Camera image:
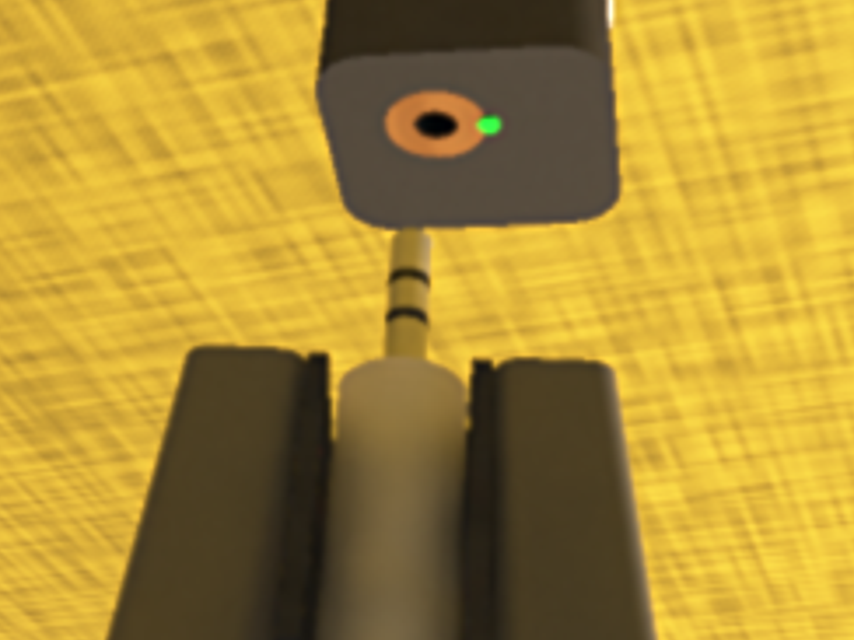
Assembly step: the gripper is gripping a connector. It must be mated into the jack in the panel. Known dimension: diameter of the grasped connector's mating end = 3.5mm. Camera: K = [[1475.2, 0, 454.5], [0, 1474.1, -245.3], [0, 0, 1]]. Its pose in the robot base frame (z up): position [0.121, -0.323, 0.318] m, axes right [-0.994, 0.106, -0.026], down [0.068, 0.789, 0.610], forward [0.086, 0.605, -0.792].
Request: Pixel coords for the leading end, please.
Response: (411, 235)

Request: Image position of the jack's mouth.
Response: (436, 124)

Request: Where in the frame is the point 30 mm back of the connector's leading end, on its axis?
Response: (389, 611)

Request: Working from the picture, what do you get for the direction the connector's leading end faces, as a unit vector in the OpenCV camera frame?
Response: [0.03, -0.61, 0.79]

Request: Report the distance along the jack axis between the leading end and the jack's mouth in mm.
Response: 12 mm

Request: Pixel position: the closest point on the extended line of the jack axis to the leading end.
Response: (430, 237)

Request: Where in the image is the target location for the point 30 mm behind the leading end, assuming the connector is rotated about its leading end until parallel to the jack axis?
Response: (389, 611)

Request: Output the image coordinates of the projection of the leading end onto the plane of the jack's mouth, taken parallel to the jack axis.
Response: (417, 123)

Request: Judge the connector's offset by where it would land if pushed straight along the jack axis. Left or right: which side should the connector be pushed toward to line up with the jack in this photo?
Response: right

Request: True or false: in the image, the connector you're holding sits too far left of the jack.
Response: True

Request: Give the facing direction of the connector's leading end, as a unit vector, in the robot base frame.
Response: [0.00, 0.00, -1.00]

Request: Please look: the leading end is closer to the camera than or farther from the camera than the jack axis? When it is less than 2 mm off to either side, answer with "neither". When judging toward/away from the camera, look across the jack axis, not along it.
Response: neither

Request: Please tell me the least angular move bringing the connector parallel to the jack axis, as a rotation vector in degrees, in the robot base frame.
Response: [0, 0, 0]

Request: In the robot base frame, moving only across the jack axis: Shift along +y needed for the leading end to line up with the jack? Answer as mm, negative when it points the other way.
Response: 0

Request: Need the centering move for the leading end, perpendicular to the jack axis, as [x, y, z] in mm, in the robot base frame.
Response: [-1.6, 0.3, 0.0]
